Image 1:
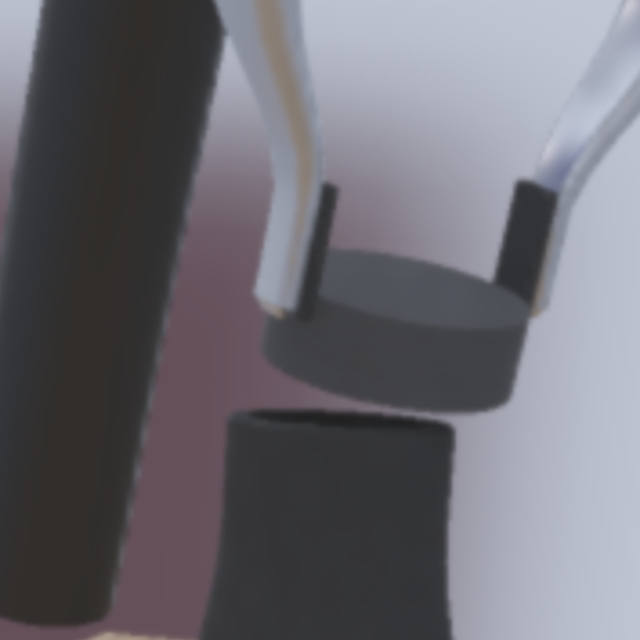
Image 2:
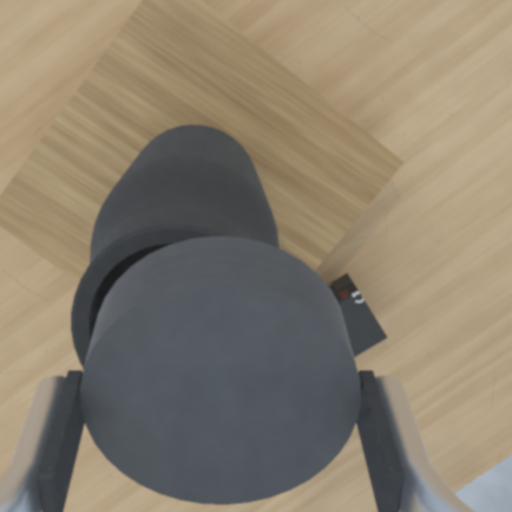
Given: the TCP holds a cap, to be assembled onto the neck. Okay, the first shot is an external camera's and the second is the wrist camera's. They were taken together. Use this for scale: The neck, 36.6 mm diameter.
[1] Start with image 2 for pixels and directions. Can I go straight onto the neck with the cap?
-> No. Tilt the cap's tail end 14° toward the camera, pivoting on its leading end. Move the cap 7.9 mm left. Then slide it straight on.
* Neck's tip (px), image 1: (341,419)
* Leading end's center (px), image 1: (385,371)
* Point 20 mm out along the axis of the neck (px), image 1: (350,290)
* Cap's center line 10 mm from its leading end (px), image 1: (399,309)
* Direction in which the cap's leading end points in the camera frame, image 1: [-0.16, 0.86, 0.48]
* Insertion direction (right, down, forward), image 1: [-0.05, 0.96, 0.29]
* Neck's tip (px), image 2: (174,326)
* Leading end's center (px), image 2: (220,346)
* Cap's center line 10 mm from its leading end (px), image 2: (220,386)
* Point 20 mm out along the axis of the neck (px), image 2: (167,377)
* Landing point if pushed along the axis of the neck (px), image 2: (220,328)
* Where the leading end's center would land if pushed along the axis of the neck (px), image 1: (382,419)

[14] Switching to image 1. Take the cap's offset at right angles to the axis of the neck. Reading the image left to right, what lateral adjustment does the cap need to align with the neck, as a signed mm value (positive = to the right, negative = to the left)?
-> -6.5 mm

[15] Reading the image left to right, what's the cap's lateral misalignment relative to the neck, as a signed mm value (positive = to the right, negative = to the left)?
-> +6.5 mm
